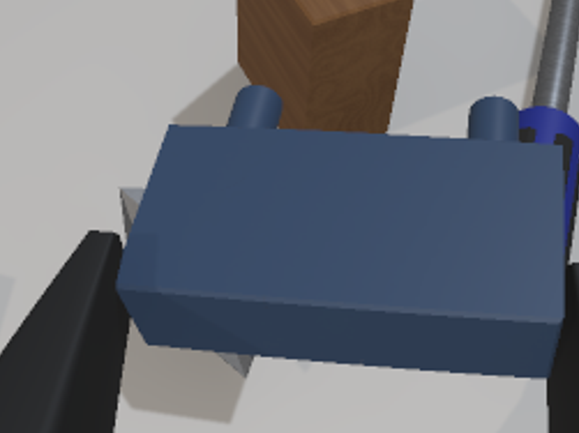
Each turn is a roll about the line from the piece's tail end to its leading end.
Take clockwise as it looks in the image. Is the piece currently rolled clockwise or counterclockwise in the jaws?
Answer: Counterclockwise
